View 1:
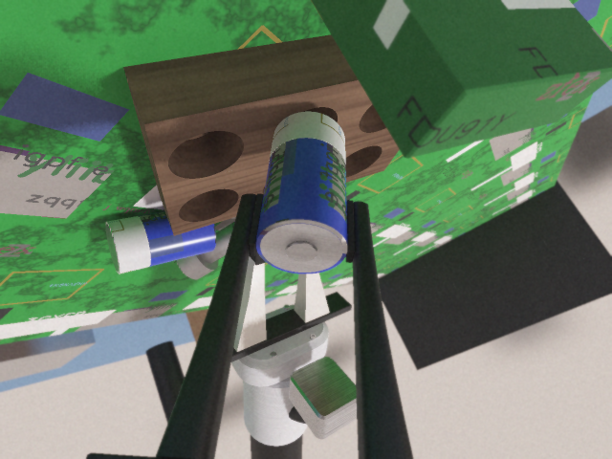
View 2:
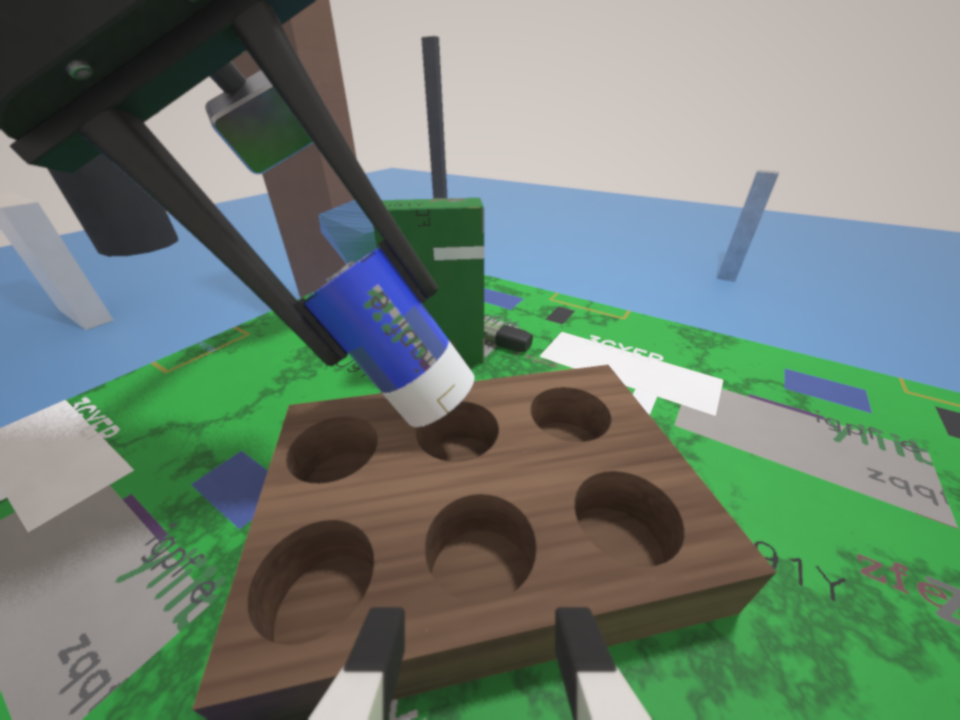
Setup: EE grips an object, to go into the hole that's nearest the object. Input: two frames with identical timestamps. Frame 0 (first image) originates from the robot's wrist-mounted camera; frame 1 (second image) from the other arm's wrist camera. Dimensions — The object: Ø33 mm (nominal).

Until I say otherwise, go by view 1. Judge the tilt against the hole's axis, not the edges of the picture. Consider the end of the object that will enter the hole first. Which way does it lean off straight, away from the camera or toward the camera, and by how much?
Away from the camera, 28.2°

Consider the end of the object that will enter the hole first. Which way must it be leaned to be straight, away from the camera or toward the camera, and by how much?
Toward the camera, 28.2°

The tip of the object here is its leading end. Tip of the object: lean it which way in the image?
Left

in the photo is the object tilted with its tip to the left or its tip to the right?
right

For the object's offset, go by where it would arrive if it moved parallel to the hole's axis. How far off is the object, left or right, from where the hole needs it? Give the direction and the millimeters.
1 mm left

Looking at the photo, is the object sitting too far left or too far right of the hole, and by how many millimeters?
Too far left, 1 mm

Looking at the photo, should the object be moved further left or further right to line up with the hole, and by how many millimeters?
Further right, 1 mm

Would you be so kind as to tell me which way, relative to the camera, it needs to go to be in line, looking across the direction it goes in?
Away from the camera

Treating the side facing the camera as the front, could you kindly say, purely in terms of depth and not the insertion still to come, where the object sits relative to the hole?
In front of it

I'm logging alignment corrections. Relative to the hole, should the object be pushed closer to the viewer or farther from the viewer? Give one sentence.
It should be pushed farther from the viewer.
